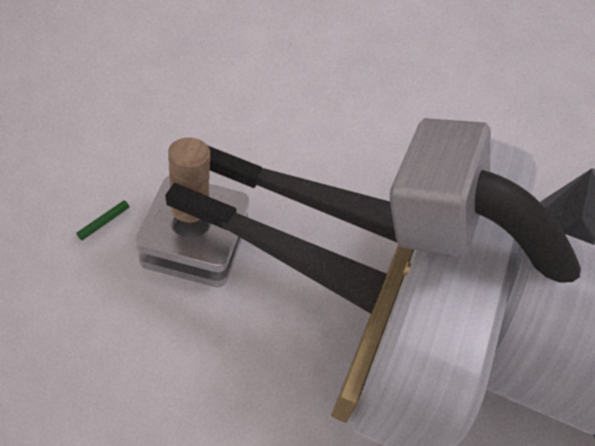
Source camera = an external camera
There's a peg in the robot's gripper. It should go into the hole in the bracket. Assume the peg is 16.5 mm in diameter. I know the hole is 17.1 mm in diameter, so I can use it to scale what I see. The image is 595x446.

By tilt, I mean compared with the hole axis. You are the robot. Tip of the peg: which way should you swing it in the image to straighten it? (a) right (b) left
a
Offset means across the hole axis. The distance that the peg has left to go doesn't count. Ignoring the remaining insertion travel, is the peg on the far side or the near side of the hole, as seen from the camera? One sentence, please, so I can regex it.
It is on the near side.
